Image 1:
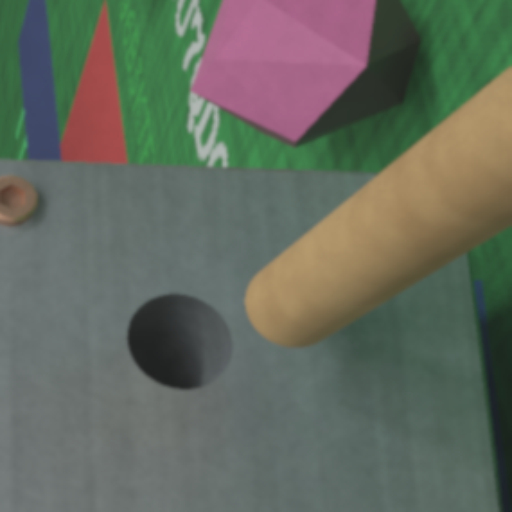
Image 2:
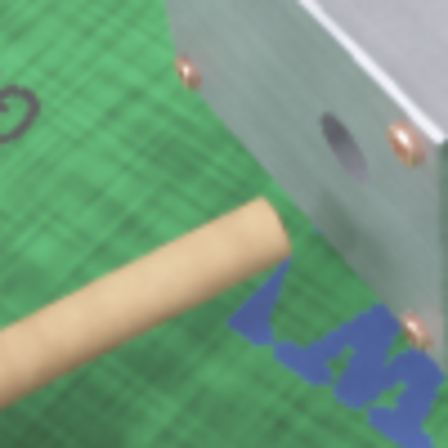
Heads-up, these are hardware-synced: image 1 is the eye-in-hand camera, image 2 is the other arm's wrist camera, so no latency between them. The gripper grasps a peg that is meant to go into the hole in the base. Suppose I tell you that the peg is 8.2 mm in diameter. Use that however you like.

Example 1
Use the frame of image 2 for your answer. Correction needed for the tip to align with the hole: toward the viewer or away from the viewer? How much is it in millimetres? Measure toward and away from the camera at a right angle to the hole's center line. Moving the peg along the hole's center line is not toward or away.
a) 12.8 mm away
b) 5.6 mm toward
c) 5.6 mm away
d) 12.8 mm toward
b

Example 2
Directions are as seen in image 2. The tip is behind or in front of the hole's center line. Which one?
behind

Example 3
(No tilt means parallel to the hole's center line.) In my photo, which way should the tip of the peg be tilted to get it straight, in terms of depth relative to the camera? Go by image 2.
Away from the camera

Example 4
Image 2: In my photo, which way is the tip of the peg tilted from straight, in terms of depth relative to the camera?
Toward the camera

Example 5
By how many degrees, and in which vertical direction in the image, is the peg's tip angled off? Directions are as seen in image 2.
5° down

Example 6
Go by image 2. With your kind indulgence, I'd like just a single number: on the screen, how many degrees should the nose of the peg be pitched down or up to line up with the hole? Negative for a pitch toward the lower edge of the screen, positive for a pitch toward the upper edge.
+5°

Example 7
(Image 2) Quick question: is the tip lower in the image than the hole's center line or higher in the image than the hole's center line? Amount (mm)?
3.7 mm lower

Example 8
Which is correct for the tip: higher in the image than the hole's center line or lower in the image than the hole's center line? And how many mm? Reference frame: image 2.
3.7 mm lower
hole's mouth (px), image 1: [179, 341]
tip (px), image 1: [290, 305]
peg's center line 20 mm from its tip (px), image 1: [384, 239]
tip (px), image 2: [276, 226]
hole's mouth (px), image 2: [345, 149]
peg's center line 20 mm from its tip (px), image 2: [132, 301]
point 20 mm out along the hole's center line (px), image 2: [207, 233]
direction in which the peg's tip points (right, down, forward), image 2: [0.84, -0.47, 0.26]
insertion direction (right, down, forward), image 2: [0.79, -0.54, 0.29]
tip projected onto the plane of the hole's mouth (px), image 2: [348, 182]
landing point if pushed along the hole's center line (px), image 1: [250, 343]

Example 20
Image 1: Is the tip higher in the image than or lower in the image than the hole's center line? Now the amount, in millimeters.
0.5 mm lower

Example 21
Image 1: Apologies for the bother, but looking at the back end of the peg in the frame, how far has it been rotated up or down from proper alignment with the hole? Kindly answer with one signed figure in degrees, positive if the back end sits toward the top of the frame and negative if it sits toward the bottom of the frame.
-5°
